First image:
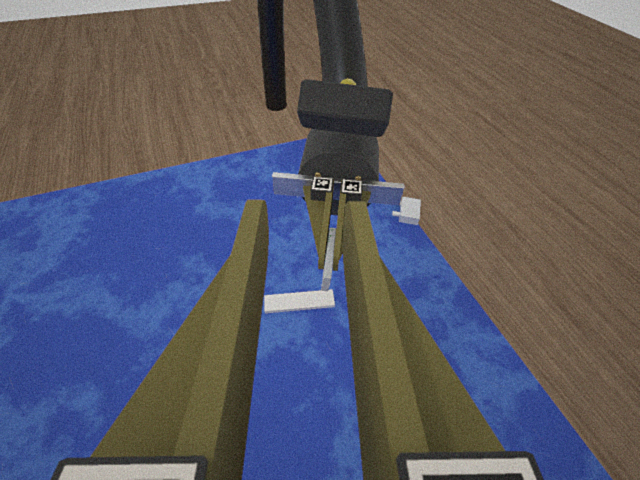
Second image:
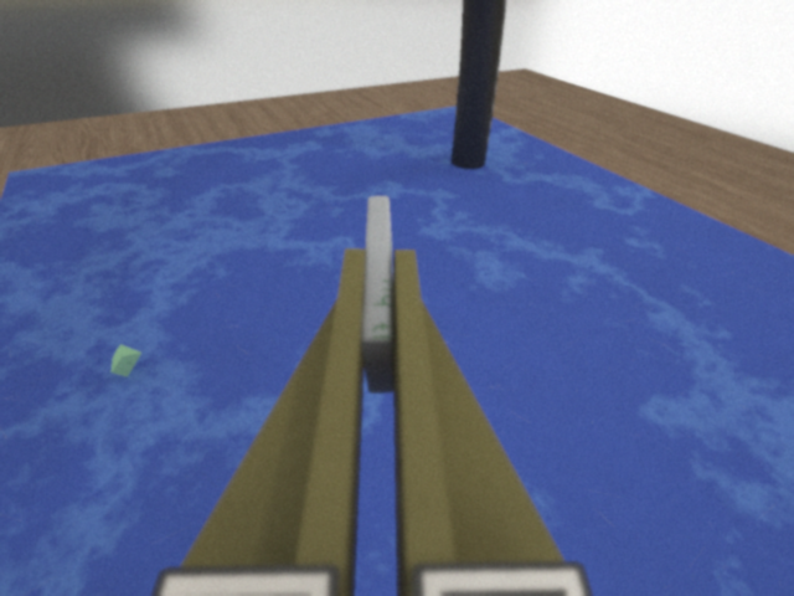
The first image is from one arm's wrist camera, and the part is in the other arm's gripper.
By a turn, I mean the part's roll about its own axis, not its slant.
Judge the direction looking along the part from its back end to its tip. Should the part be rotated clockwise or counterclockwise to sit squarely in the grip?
Clockwise
